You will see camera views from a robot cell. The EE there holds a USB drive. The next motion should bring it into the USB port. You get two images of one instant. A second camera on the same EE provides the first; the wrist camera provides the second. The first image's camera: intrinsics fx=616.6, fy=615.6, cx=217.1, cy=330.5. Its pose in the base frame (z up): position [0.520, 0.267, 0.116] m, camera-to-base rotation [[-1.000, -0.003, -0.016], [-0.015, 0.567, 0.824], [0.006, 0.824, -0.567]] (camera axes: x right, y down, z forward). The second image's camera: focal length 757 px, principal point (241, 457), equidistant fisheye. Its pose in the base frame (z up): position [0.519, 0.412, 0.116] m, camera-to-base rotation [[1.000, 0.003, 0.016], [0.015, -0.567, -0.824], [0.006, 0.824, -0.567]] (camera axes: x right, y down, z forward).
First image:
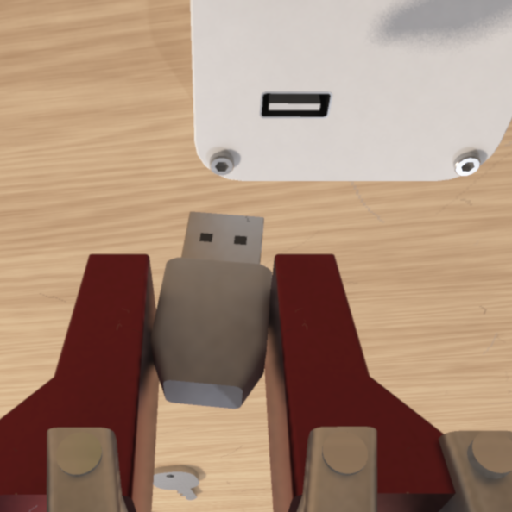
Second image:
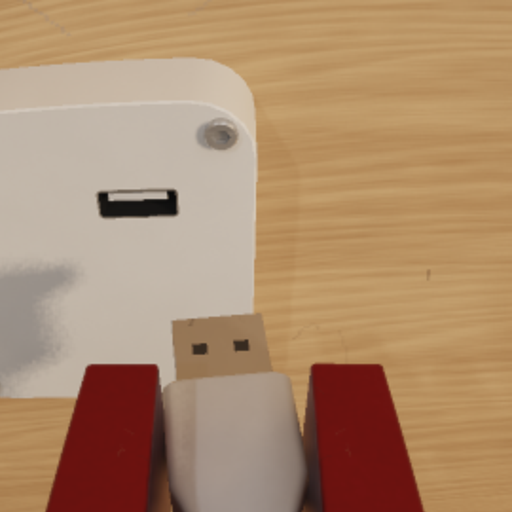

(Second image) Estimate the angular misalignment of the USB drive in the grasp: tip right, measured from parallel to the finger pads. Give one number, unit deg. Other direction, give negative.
-6

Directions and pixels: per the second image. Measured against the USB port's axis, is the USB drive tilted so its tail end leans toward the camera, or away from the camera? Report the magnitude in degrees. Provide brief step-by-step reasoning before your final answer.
Tip at (216, 326)
20 mm back along its center line: (233, 450)
If it were straight, that would be at (214, 449)
The difference has a component of 1.0 px away from the camera
At about 4.96 px/mm, that's 1.0 / 4.96 = 0.2 mm
Its tail end leans asin(0.2 / 20) = 1° that way, so its tip points toward the camera
Answer: Away, 1°

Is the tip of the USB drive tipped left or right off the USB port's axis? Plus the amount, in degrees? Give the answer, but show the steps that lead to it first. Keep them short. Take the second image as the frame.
Tip at (216, 326)
20 mm back along its center line: (233, 450)
If it were straight, that would be at (214, 449)
The difference has a component of 19.4 px right
At about 8.49 px/mm, that's 19.4 / 8.49 = 2.3 mm
Its tail end leans asin(2.3 / 20) = 7° that way, so its tip points left
Answer: Left, 7°

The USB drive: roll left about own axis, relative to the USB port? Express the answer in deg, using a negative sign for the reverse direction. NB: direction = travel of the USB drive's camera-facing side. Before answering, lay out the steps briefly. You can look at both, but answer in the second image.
Across its tip, its midline runs from (171, 330) to (261, 323)
Matched to the USB port, that would run from (171, 330) to (261, 323)
So it's rolled about 0°
Answer: 0

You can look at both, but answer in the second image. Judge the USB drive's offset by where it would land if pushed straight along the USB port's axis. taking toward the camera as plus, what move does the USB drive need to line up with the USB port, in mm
-2.7 mm
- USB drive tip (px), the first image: (226, 223)
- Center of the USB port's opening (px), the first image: (295, 105)
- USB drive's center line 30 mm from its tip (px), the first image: (204, 381)
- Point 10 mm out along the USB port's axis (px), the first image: (299, 139)
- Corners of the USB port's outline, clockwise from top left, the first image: (262, 93), (331, 93), (326, 116), (261, 116)
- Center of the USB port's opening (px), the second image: (137, 203)
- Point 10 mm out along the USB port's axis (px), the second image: (131, 241)
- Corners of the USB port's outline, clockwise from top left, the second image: (97, 192), (175, 190), (177, 215), (101, 217)
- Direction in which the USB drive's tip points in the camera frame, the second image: [-0.12, -0.83, 0.54]
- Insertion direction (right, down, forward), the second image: [-0.01, -0.82, 0.57]
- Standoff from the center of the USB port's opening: 29.7 mm
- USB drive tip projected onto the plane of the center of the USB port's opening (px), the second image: (219, 196)
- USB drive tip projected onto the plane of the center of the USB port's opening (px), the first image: (224, 110)

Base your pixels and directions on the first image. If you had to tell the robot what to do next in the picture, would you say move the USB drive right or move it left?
I'd say move it right.

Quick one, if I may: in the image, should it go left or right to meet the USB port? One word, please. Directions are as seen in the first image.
right
